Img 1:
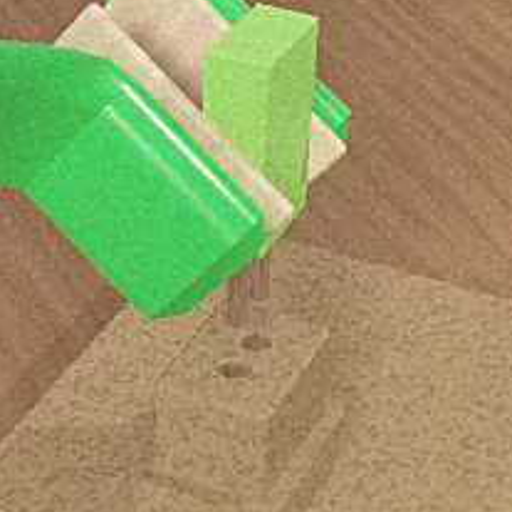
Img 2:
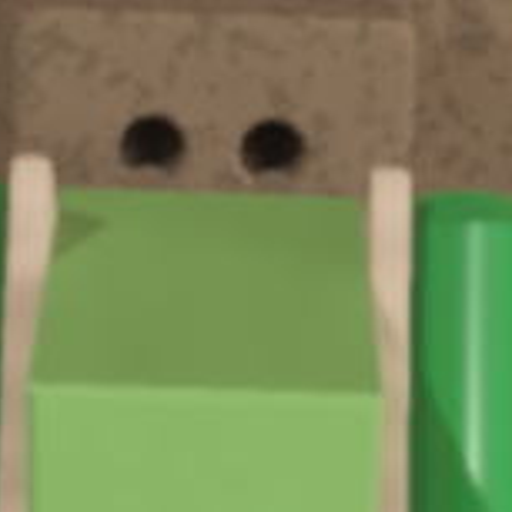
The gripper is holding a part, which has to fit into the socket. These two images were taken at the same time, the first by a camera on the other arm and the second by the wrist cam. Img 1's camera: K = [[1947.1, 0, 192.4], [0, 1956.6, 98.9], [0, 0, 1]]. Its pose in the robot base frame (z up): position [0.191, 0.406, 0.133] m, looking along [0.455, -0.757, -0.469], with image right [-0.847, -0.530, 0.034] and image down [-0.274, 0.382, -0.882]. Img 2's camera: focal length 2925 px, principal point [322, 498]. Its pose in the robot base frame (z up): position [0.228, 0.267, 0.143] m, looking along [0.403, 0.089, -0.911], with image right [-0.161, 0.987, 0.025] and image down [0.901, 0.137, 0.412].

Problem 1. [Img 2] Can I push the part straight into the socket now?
Yes. It's lined up and straight, so slide it straight in.
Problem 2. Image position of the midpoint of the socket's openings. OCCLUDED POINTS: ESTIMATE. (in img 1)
[244, 353]
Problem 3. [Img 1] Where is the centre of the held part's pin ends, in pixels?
[247, 307]
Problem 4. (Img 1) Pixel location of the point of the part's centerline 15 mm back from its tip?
[255, 170]
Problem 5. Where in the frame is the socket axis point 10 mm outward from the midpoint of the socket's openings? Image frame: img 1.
[249, 265]
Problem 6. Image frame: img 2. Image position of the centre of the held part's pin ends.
[210, 191]
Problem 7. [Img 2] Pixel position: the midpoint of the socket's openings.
[211, 152]
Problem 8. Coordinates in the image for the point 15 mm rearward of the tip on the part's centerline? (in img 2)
[207, 323]
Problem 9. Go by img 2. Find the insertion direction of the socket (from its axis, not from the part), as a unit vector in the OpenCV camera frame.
[-0.03, -0.41, 0.91]
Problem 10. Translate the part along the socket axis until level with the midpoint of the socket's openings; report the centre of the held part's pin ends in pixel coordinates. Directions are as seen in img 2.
[211, 152]
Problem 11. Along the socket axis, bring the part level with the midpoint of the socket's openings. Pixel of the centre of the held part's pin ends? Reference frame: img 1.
[244, 353]
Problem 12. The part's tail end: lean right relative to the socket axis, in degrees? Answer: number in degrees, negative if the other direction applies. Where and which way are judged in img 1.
0
